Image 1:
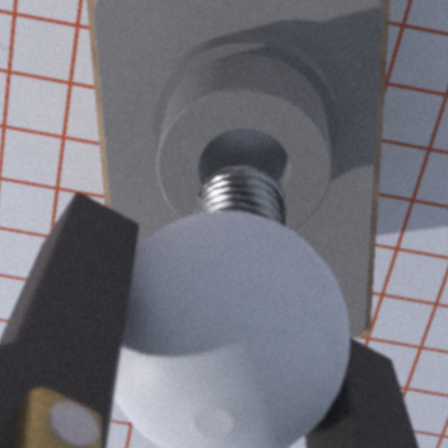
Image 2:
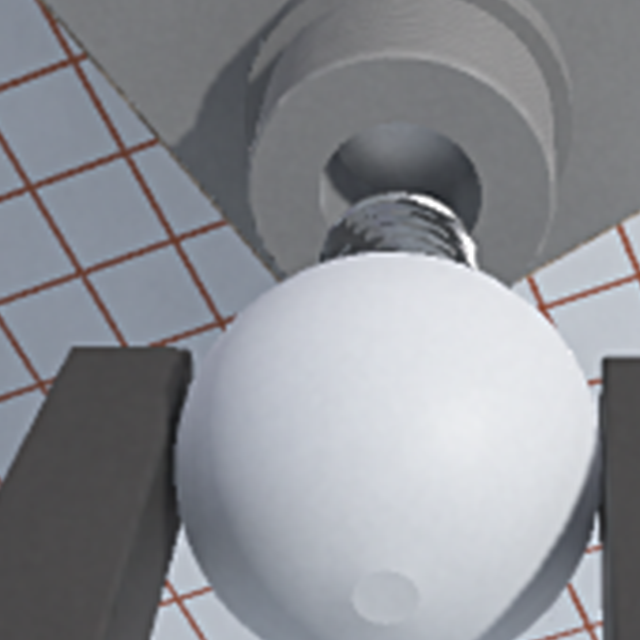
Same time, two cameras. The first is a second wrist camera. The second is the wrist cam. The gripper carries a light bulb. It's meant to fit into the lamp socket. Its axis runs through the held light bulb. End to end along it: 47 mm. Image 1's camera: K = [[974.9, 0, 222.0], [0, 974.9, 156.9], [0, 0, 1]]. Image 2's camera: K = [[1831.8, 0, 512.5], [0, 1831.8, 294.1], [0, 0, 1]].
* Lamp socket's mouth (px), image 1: (244, 169)
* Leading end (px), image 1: (241, 203)
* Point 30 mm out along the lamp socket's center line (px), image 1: (241, 273)
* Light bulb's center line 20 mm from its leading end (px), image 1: (232, 279)
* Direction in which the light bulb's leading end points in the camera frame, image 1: [0.08, -0.47, 0.88]
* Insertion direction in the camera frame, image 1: [0.03, -0.46, 0.89]
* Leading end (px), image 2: (398, 259)
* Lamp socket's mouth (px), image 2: (400, 196)
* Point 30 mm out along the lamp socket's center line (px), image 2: (381, 375)
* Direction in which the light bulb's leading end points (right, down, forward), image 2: [-0.04, -0.48, 0.88]
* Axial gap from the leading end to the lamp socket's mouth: 11.4 mm
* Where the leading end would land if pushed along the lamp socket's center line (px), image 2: (405, 197)
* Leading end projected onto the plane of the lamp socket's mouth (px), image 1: (242, 168)

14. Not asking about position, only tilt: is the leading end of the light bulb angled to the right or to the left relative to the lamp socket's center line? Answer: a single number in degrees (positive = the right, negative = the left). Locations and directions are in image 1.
3

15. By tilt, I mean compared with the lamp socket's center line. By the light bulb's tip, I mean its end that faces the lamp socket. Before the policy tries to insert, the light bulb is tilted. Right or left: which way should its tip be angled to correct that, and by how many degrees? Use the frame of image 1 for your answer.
Left, 3 degrees

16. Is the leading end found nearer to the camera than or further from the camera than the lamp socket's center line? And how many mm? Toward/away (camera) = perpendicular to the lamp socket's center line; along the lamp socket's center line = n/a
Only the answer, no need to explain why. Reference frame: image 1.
0.3 mm nearer

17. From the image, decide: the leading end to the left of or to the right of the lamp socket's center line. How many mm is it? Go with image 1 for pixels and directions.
0.2 mm left
